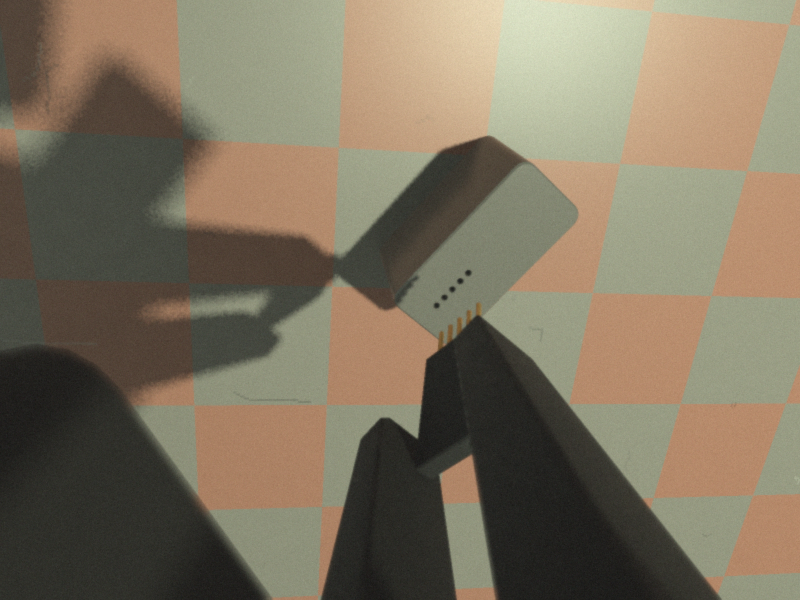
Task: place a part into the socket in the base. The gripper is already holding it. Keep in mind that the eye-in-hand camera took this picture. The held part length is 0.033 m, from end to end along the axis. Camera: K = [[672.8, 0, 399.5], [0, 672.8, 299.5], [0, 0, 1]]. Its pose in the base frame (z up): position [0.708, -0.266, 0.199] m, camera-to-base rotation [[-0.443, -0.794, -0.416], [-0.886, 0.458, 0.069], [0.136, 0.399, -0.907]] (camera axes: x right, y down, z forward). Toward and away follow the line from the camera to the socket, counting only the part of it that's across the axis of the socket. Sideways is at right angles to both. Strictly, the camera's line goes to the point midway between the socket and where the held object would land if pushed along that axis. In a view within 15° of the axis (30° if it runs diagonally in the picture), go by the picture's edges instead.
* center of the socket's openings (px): (452, 289)
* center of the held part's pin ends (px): (459, 319)
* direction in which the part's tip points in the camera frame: [0.10, -0.61, 0.78]
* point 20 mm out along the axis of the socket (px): (473, 329)
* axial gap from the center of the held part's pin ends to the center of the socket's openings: 20.3 mm
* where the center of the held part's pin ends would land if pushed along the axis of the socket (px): (439, 279)
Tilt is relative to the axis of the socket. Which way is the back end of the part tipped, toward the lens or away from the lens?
Away from the lens
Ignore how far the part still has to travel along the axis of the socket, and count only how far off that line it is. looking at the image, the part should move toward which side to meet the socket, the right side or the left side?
the right side
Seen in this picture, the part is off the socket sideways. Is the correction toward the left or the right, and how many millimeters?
Toward the right, 1.4 mm
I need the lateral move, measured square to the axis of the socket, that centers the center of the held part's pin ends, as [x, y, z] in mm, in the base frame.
[-3.6, -1.4, 0.0]
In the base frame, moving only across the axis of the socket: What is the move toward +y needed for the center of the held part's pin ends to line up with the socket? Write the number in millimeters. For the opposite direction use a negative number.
-1.4
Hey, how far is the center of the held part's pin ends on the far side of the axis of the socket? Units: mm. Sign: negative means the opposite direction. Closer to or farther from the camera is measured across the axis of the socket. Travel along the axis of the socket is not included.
-3.6
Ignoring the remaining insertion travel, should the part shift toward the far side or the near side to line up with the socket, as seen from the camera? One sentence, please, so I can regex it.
It should shift toward the far side.
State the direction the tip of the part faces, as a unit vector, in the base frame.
[0.11, -0.32, -0.94]
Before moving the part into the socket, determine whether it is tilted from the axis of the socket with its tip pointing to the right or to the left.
right
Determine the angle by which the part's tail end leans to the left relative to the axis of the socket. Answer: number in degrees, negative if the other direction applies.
+19
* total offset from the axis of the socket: 3.8 mm
